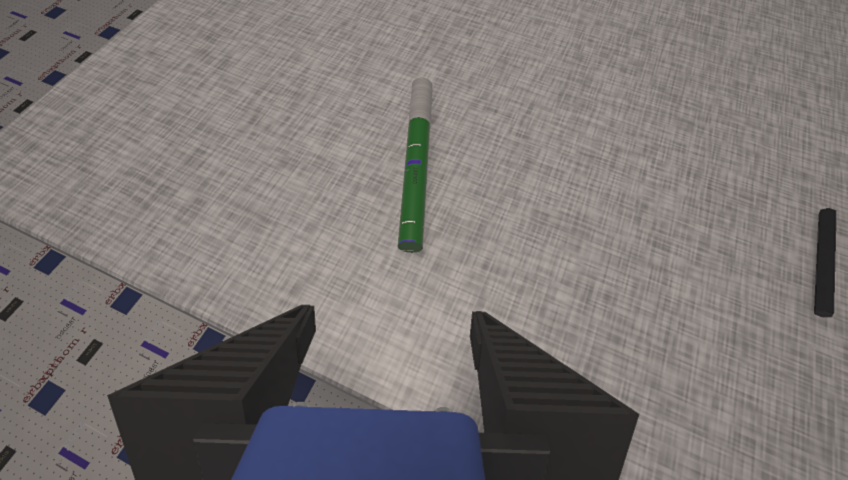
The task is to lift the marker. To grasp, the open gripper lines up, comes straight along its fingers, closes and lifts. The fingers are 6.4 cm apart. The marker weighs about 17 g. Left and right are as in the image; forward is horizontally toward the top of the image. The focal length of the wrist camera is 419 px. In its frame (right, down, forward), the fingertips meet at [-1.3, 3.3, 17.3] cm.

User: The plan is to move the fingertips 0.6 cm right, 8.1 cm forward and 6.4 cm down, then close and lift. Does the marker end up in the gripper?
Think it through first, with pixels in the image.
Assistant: Open fingertips: [361, 222] and [461, 226]
Their height above the table: 1.0 cm
Way in: clear.
The fingers overlap it by 1.5 cm from their tips.
Width at the pads: 1.5 cm
Once gripped, the pads press on it head-on.
Weight: about 17 g
Center of mass: [416, 157]
The pads can hold that.
Answer: Yes

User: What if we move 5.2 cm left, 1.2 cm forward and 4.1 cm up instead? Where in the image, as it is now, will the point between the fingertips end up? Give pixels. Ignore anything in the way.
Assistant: [235, 249]

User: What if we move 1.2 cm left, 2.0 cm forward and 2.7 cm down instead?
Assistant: [372, 296]

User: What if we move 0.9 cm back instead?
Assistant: [392, 341]

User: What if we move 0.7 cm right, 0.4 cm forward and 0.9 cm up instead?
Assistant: [409, 304]

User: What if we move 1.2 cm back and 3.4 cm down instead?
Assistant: [395, 365]

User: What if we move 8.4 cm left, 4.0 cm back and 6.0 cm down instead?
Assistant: [224, 434]

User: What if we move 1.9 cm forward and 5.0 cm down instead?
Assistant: [398, 312]
